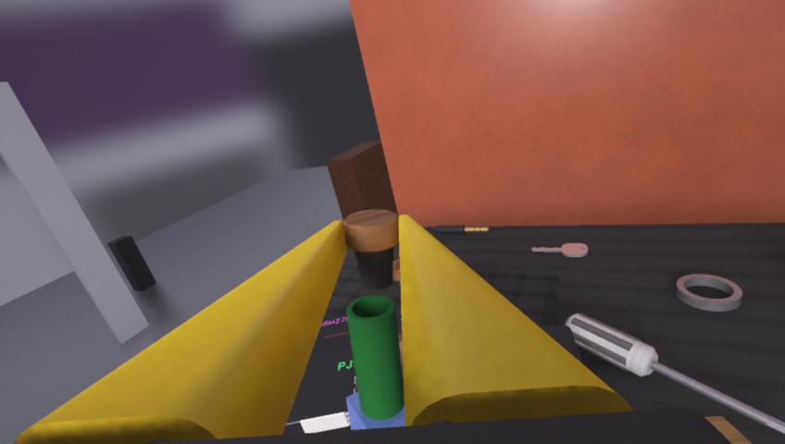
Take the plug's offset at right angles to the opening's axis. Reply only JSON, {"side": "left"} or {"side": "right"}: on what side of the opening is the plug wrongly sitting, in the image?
{"side": "right"}
